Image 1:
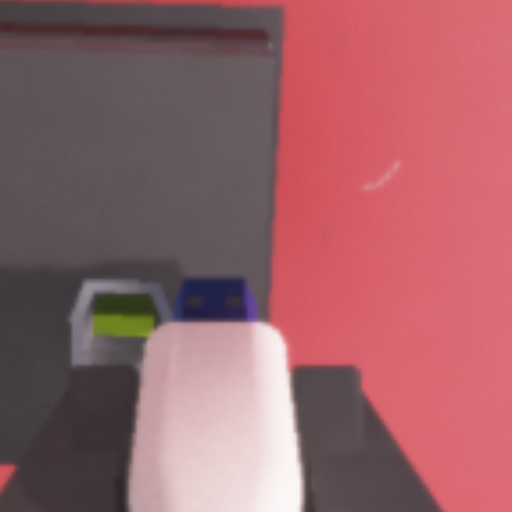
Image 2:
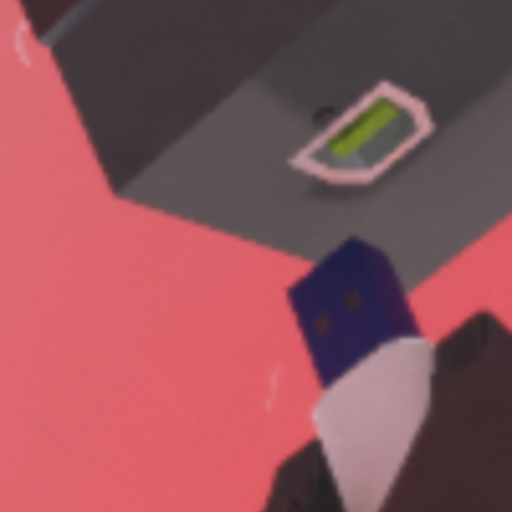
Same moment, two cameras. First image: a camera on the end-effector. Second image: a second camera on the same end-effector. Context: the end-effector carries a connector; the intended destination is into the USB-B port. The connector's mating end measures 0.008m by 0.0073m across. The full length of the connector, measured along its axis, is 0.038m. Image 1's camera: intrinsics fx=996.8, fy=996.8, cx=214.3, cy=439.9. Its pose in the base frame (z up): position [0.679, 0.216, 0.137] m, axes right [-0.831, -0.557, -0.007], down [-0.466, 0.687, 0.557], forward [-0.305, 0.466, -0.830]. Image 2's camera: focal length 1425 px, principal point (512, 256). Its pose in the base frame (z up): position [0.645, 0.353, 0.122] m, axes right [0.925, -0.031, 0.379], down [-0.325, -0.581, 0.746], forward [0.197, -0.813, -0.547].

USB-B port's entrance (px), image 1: (122, 328)
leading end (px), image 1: (214, 310)
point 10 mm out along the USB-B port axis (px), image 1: (113, 362)
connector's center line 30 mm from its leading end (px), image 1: (214, 499)
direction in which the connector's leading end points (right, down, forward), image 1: [0.00, -0.56, 0.83]
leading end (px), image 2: (344, 273)
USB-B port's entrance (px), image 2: (369, 138)
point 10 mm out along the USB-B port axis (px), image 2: (420, 231)
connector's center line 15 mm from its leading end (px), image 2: (401, 414)
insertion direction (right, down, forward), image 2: [-0.45, -0.79, 0.42]
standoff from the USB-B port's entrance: 6.3 mm
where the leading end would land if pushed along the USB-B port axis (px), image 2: (316, 217)
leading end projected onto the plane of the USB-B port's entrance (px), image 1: (215, 291)

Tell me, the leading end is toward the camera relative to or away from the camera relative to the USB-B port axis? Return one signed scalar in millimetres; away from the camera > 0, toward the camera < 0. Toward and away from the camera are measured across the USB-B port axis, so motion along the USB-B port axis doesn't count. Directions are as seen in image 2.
7.6

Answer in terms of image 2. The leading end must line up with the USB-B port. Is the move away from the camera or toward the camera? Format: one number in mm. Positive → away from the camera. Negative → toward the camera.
-7.6

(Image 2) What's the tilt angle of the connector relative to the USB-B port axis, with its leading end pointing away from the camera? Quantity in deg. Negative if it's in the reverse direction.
8

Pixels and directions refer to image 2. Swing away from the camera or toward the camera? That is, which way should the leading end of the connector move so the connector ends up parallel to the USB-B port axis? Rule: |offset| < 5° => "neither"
toward
